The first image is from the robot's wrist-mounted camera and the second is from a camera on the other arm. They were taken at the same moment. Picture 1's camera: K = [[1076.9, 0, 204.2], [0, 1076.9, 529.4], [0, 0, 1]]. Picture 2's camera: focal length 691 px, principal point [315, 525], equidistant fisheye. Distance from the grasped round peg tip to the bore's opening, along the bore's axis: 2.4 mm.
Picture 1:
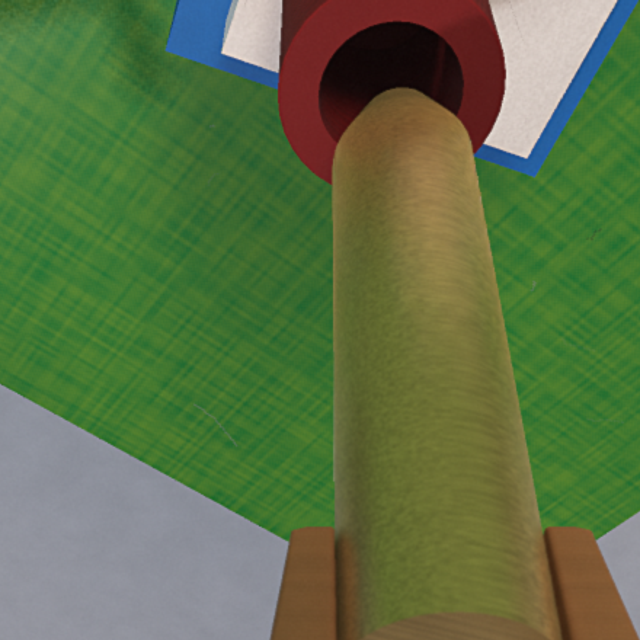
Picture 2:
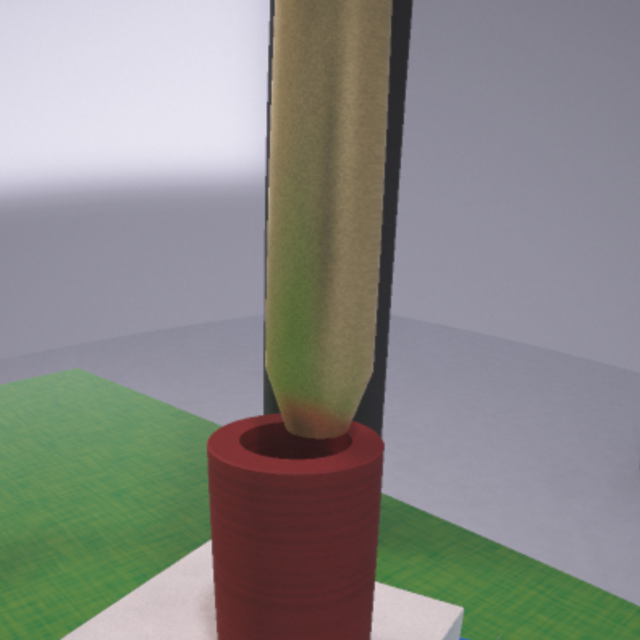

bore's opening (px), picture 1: [390, 95]
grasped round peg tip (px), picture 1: [398, 125]
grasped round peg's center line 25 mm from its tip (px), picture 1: [405, 203]
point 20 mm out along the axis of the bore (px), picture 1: [396, 152]
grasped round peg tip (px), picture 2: [316, 427]
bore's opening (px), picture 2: [295, 439]
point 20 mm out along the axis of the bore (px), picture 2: [296, 348]
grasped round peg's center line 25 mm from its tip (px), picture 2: [321, 312]
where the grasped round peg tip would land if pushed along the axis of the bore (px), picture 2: [316, 438]
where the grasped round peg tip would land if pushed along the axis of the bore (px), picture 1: [397, 119]
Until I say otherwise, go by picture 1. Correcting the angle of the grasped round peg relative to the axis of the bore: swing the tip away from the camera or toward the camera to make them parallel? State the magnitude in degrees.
away, 0.8°
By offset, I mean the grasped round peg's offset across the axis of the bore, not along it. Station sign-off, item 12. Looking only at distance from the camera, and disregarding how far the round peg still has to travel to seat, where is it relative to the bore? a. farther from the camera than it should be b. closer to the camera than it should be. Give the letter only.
a
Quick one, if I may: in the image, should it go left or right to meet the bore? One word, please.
left
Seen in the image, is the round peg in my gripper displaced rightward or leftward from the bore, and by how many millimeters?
Rightward, 0.8 mm
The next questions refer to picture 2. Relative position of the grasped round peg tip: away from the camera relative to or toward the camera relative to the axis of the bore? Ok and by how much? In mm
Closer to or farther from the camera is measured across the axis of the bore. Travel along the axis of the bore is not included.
away, 0.8 mm
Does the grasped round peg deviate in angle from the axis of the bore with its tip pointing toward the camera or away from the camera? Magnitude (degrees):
away, 0.6°
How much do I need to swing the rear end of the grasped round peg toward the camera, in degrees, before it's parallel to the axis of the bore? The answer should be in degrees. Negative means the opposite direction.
-0.6
